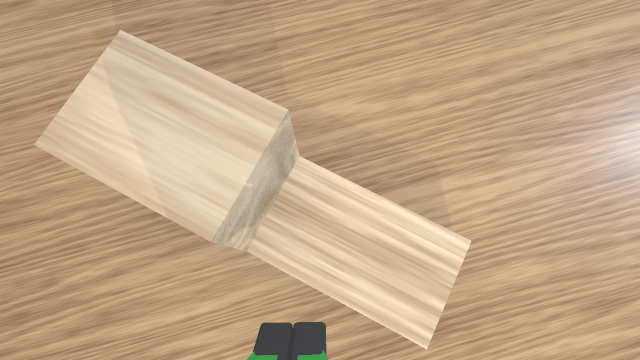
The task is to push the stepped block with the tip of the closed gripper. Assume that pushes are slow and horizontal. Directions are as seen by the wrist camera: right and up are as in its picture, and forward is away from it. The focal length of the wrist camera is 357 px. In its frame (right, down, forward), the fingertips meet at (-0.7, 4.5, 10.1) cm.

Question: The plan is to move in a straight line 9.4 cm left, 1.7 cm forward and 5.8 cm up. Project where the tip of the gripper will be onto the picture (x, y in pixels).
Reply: (14, 139)

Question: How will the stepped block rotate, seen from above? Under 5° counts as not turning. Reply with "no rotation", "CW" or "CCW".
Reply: no rotation

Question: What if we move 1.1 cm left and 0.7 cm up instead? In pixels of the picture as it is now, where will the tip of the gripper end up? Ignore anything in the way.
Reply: (255, 312)
